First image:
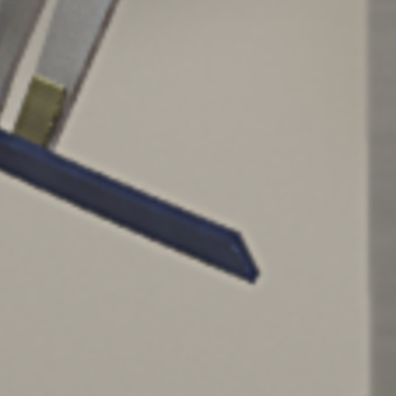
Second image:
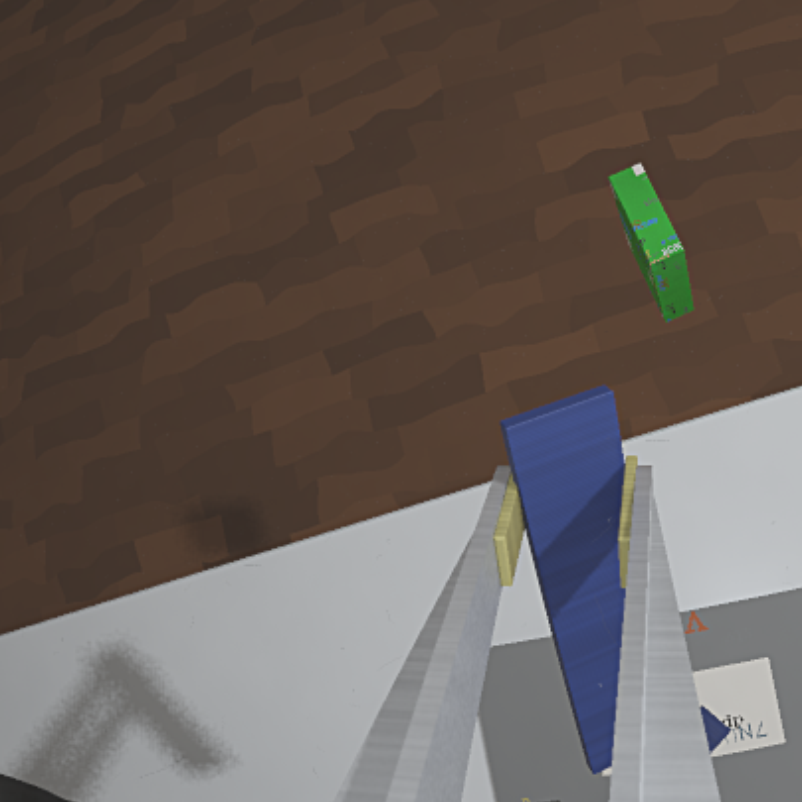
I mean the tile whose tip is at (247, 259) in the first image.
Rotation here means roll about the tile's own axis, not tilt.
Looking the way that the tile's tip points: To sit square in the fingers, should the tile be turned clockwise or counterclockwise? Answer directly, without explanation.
Clockwise
